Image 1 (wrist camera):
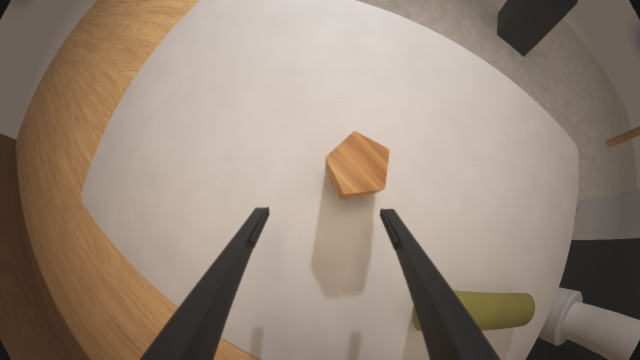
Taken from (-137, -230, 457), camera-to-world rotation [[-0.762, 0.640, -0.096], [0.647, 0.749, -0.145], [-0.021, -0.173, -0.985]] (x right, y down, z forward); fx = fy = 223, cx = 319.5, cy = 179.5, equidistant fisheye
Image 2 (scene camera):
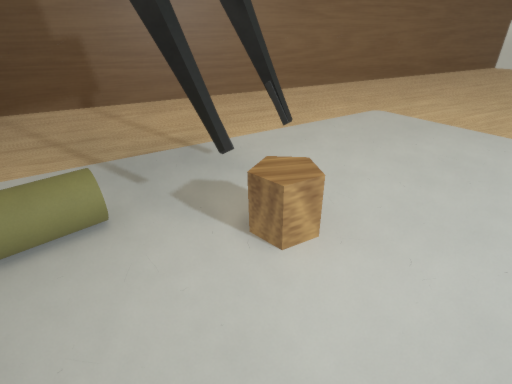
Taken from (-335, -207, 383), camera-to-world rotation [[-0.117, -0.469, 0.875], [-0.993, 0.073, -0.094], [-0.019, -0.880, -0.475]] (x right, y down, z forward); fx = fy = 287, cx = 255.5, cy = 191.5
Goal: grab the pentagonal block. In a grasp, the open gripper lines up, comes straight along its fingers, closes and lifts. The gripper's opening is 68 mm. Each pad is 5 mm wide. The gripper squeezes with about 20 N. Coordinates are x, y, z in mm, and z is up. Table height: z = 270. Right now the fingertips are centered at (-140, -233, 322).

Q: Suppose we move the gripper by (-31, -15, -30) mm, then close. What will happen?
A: It's held firmly, and lifts cleanly.

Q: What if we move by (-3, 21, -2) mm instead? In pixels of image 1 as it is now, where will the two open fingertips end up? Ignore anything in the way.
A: (294, 233) and (402, 233)

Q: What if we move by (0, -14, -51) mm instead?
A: (273, 200) and (354, 201)

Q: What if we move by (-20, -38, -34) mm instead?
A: (270, 159) and (356, 160)

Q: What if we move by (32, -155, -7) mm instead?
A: (154, 99) and (213, 89)

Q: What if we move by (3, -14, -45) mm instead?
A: (269, 202) and (351, 203)

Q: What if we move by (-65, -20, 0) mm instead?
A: (328, 122) and (424, 127)

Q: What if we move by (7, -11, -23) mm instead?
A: (261, 205) and (355, 207)
